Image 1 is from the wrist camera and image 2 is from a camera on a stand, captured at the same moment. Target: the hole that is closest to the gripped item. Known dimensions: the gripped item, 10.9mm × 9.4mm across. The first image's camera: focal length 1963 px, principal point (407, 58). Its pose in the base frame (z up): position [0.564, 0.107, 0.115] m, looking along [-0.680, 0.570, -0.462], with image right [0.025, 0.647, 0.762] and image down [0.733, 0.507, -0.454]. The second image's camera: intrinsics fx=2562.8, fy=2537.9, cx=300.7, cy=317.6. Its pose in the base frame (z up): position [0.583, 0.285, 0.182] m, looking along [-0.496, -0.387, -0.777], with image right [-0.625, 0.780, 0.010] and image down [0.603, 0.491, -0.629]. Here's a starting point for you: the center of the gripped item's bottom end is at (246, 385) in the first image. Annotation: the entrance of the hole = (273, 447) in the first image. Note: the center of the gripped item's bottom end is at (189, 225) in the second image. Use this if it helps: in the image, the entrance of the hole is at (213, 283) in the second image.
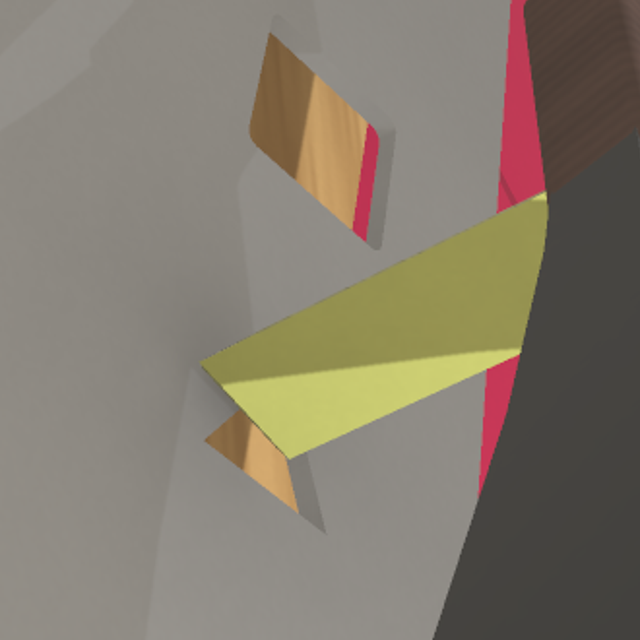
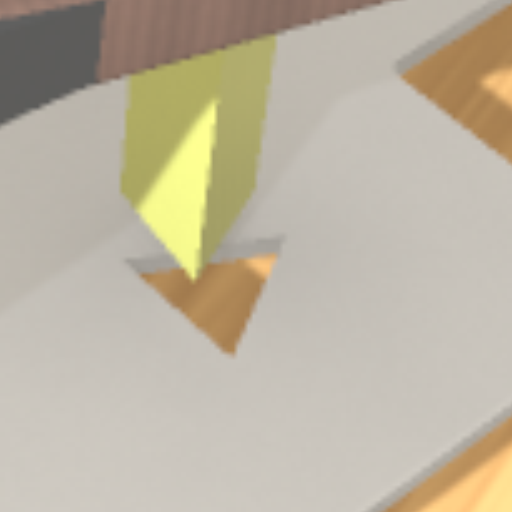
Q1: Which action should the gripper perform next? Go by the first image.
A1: Tilt the gripped item's tail end 6° towards the camera, pivoting on its tip. Twist it 7° counterclockwise, as seen from its tail end. Move the gripped item 5.0 mm down in the image and 1.7 mm away from the camera. Then slide it straight in.
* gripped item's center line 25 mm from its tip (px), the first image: (528, 249)
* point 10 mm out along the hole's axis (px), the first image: (373, 397)
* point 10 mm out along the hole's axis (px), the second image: (211, 200)
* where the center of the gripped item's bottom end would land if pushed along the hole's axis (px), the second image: (189, 237)
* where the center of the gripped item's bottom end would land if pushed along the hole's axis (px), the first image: (231, 392)
